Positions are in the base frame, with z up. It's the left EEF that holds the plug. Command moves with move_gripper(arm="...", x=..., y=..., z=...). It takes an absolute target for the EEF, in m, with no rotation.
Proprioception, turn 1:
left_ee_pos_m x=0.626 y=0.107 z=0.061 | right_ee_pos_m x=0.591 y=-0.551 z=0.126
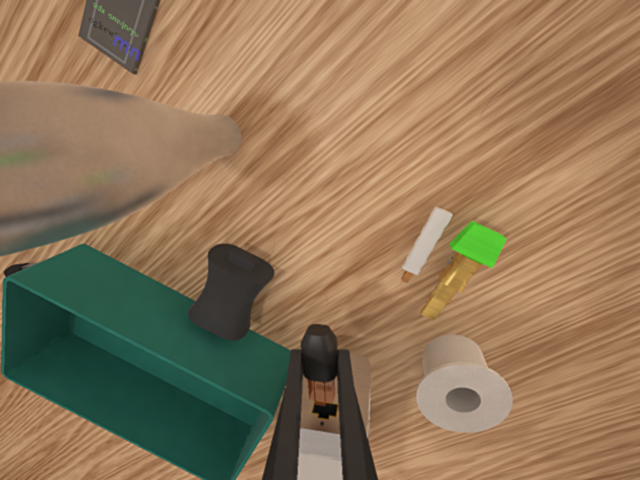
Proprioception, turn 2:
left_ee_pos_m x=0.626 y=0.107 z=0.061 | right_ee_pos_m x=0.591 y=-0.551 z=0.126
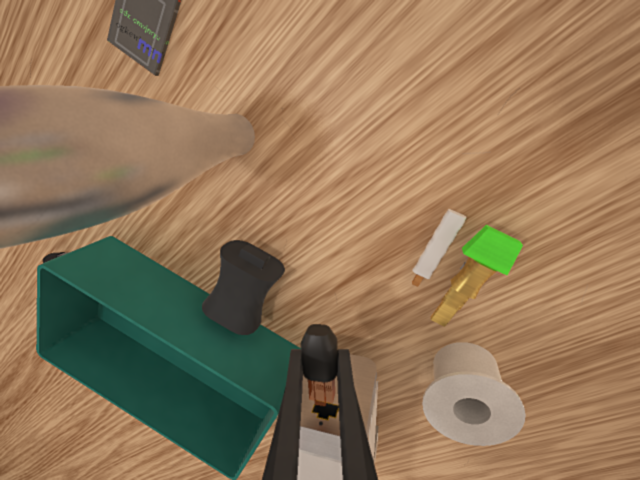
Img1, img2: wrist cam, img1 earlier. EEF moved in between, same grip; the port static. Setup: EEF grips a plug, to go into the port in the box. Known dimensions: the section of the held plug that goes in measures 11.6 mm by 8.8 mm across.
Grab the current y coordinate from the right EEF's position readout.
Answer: -0.551
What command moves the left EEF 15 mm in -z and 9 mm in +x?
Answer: move_gripper(arm="left", x=0.635, y=0.107, z=0.046)
